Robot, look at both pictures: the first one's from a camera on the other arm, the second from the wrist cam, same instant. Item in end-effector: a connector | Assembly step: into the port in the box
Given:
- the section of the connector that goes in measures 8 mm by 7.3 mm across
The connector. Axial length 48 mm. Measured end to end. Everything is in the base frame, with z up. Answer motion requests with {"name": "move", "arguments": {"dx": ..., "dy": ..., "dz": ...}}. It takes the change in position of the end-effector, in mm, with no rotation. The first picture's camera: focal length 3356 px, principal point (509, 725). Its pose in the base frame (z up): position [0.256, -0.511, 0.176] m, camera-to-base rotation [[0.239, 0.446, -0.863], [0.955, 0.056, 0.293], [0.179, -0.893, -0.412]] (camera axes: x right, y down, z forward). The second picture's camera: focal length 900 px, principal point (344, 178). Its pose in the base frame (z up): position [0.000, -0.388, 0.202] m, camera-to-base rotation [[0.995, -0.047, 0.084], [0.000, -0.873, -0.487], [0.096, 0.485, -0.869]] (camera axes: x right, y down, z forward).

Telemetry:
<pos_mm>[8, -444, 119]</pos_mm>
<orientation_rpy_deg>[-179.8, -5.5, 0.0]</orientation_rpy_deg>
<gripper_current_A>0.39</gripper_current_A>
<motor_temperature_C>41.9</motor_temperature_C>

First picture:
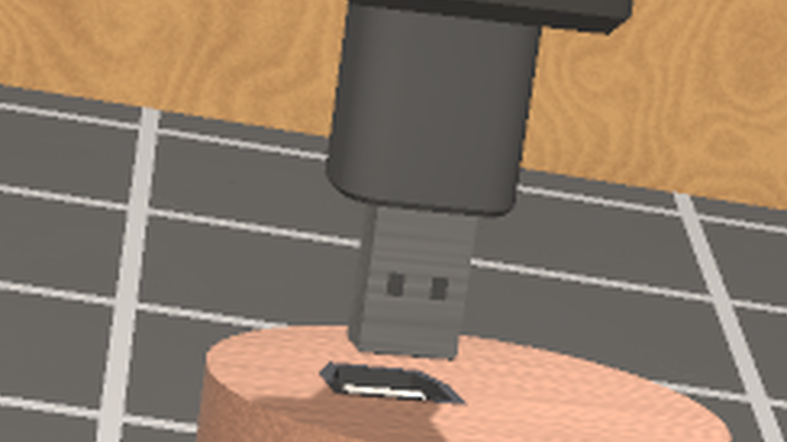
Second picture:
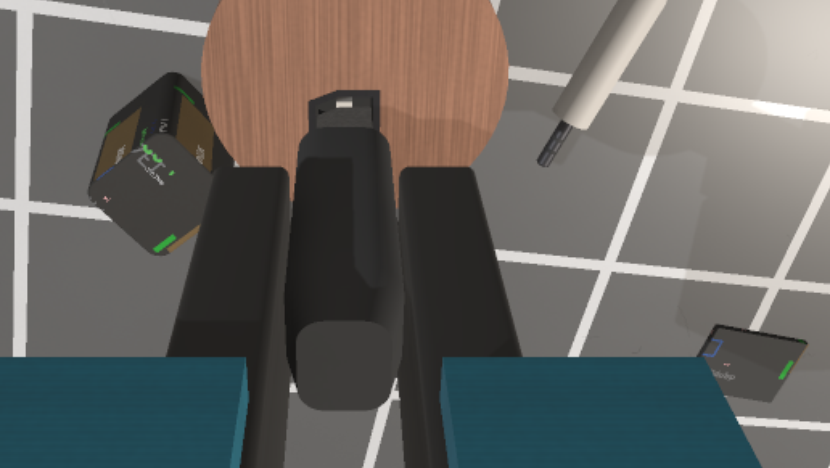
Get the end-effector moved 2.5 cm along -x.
{"name": "move", "arguments": {"dx": -25, "dy": 0, "dz": 0}}
